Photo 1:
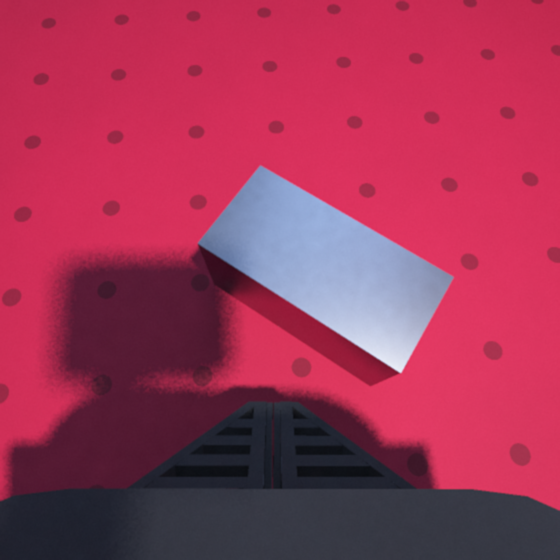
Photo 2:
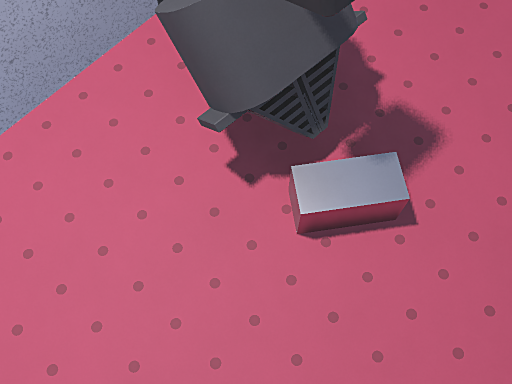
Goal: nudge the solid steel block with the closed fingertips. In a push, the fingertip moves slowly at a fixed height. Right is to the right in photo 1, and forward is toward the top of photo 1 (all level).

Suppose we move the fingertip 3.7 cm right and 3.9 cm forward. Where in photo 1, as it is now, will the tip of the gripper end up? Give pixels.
[401, 280]

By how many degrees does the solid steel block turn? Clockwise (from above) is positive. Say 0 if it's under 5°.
-46

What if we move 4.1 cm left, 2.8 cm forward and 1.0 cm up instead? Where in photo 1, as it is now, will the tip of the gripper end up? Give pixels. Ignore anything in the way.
[110, 304]

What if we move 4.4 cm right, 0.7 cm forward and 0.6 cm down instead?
[433, 396]

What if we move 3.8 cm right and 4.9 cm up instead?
[533, 418]
